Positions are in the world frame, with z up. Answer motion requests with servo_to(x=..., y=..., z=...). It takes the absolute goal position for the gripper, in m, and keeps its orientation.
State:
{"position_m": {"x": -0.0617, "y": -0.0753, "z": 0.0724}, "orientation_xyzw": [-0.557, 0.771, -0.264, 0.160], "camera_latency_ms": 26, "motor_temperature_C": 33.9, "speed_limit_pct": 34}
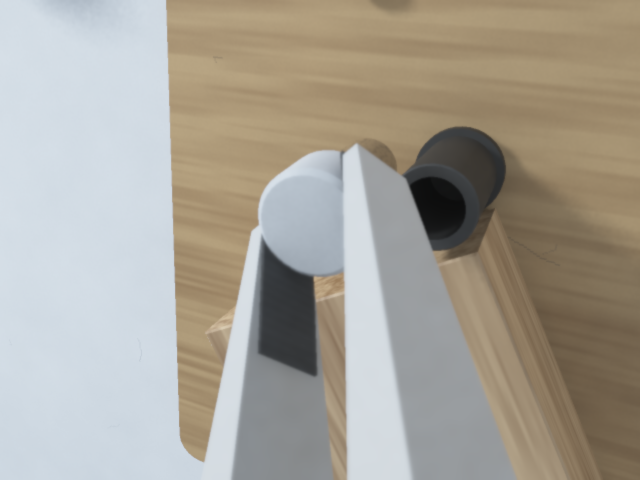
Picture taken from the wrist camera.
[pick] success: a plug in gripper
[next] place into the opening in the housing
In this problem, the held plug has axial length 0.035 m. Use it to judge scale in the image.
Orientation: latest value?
[-0.557, 0.771, -0.264, 0.160]
